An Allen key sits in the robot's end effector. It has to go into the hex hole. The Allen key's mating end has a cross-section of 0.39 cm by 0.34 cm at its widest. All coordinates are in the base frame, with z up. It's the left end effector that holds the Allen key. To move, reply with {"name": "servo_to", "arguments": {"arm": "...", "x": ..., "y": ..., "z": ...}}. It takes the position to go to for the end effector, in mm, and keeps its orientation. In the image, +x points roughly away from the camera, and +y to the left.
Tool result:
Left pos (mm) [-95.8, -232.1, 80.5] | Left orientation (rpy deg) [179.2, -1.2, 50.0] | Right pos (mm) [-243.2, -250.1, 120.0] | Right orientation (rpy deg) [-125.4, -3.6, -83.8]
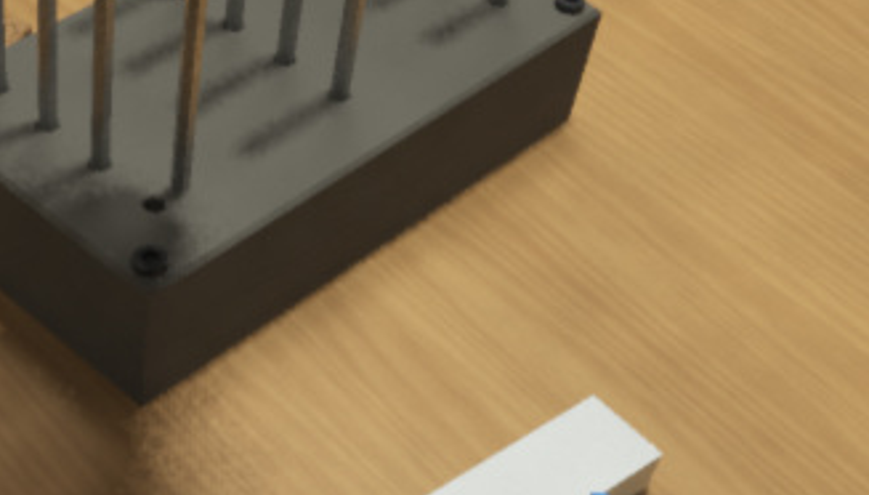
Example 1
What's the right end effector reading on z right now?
120.0 mm
